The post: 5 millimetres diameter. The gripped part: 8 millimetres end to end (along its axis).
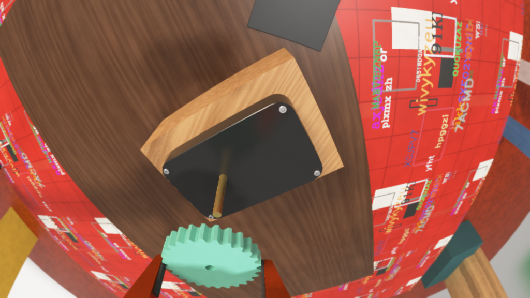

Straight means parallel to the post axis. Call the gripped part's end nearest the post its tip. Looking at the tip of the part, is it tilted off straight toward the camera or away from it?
Away
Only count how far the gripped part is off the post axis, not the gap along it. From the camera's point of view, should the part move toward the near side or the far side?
Toward the near side.
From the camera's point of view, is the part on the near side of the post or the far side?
The far side.
